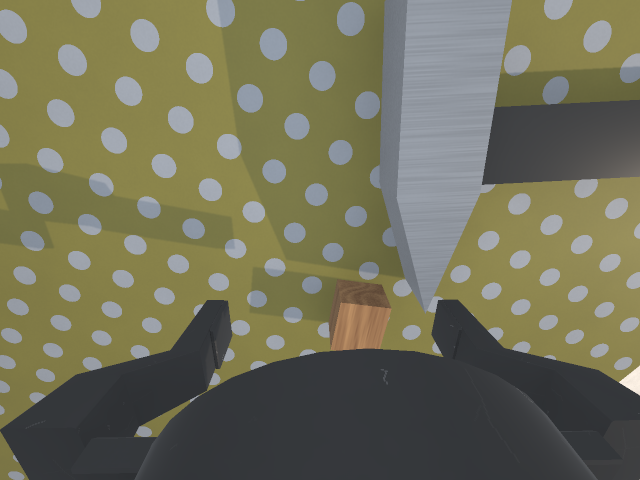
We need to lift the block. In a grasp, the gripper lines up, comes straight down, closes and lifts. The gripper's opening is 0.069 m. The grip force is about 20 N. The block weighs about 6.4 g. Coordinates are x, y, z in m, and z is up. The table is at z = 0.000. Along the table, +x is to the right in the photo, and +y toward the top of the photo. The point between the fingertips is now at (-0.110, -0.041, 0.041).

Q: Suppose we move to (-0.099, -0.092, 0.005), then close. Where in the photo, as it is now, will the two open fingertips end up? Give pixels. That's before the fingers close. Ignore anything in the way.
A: (281, 357) and (414, 356)

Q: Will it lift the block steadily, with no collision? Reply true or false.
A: false
